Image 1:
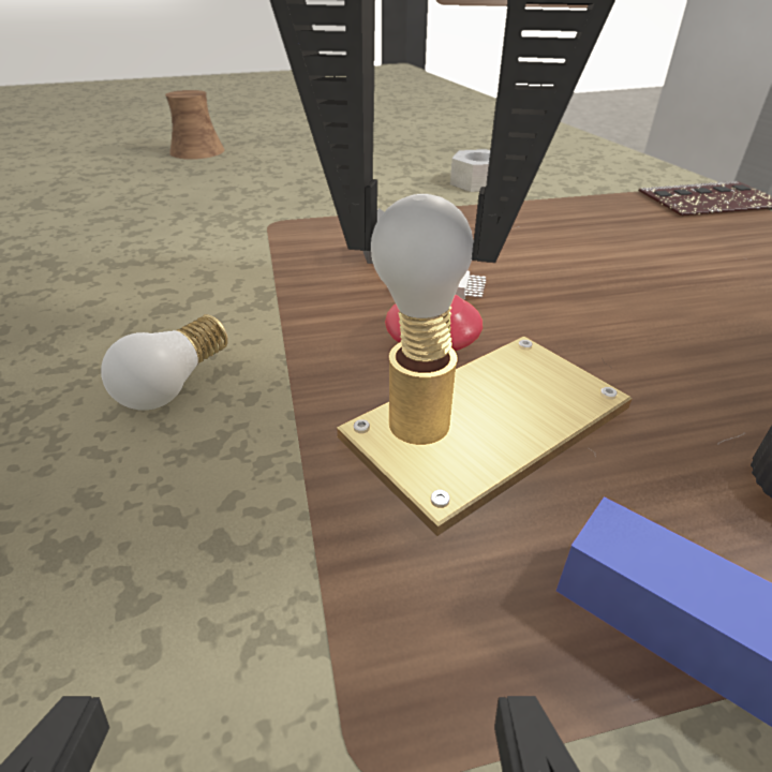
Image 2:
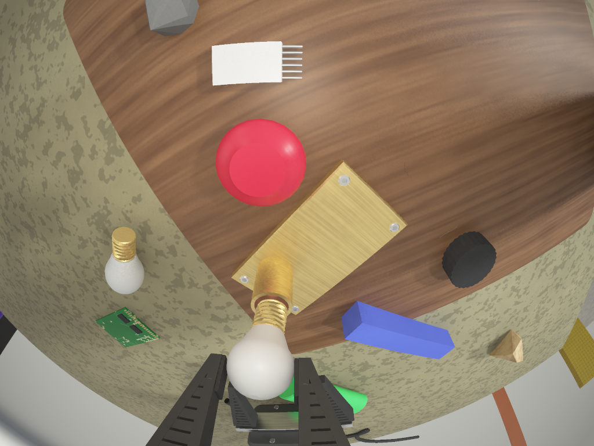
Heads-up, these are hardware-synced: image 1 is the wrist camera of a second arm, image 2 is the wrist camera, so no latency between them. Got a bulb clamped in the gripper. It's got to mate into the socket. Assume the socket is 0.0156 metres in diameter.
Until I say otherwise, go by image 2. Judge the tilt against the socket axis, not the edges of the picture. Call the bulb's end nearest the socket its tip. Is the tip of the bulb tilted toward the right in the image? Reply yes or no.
yes
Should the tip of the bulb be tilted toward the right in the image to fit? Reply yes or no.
no
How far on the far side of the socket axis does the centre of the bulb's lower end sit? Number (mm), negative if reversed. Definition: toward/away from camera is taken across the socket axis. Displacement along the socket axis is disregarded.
-1
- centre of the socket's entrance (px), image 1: (422, 356)
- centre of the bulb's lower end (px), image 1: (426, 348)
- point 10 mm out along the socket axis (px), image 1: (424, 326)
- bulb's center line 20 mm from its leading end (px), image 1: (423, 283)
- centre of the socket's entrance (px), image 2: (271, 306)
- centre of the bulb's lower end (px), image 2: (272, 308)
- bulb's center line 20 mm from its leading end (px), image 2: (264, 346)
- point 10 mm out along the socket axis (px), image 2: (269, 324)
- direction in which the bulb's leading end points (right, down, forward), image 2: [0.08, -0.51, 0.86]
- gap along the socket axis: 2 mm
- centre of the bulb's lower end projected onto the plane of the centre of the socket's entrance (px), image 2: (272, 305)
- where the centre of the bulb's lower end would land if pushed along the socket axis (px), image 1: (425, 354)
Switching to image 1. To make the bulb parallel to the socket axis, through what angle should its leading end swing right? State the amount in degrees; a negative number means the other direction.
-5
